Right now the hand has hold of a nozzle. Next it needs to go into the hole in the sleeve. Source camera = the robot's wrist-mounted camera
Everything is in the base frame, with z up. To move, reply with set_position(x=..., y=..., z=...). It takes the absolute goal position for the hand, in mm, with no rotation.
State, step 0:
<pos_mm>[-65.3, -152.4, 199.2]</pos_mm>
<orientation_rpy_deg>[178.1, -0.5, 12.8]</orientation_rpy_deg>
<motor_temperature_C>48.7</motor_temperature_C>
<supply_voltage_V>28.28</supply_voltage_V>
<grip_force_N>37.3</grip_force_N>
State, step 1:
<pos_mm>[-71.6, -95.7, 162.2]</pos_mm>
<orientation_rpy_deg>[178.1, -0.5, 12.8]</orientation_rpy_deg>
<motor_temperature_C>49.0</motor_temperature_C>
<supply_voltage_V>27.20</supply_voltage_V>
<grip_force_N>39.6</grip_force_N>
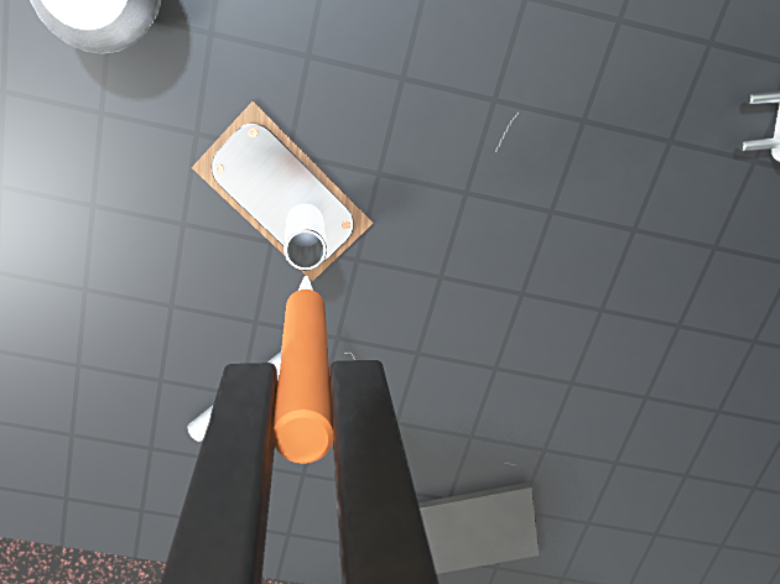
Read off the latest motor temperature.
49.0 C
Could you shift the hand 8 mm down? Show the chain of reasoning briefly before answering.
Now at [-71.6, -95.7, 162.2]
Move by [0.0, 0.0, -8.0]
x: -71.6 + 0.0 = -71.6
y: -95.7 + 0.0 = -95.7
z: 162.2 - 8.0 = 154.2
Final answer: set_position(x=-71.6, y=-95.7, z=154.2)
